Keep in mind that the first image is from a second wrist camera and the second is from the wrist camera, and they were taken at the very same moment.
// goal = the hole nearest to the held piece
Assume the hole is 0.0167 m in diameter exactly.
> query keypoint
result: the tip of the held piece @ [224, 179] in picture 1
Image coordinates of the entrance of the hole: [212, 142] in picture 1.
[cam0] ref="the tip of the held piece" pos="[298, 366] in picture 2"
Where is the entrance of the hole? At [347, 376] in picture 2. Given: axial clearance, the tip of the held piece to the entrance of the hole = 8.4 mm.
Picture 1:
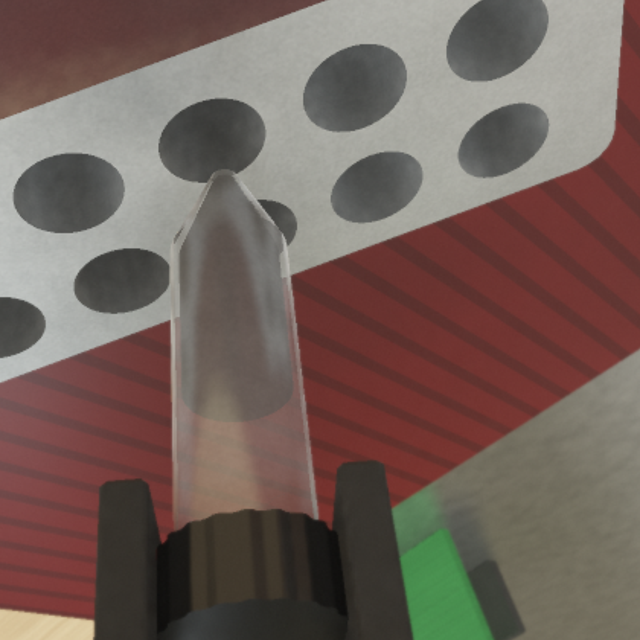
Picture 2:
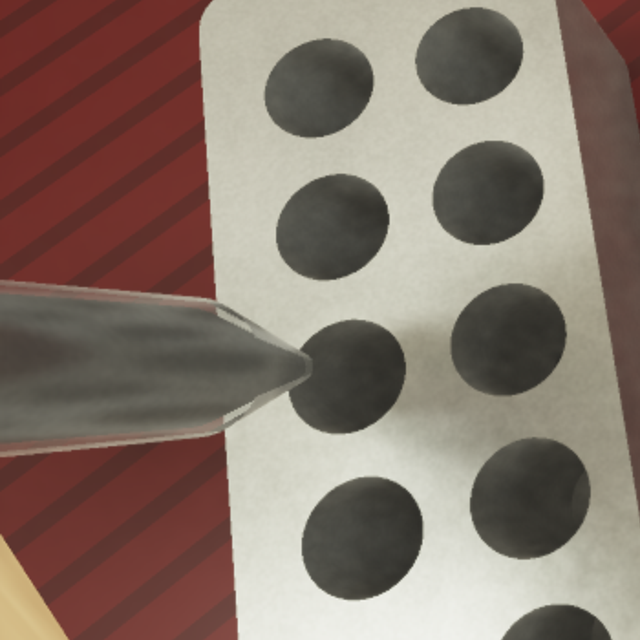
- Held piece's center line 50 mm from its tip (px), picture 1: [243, 482]
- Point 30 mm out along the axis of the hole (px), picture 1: [263, 289]
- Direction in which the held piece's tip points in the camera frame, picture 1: [-0.10, -0.77, 0.64]
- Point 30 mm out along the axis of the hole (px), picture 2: [134, 327]
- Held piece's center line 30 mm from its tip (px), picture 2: [33, 368]
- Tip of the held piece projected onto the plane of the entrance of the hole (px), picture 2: [345, 377]
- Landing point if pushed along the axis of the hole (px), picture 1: [211, 141]

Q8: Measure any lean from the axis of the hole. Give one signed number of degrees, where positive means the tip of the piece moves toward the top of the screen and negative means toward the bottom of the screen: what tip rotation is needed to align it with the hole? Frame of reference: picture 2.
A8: -10.6

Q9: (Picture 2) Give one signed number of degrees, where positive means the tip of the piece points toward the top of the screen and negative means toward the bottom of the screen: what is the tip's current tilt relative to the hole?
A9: 10.6

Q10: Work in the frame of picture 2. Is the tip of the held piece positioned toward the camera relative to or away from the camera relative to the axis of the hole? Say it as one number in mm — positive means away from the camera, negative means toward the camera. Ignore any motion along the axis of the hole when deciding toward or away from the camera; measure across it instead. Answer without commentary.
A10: 0.1

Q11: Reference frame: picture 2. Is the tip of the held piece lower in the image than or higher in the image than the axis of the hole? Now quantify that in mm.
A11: Lower, 0.2 mm
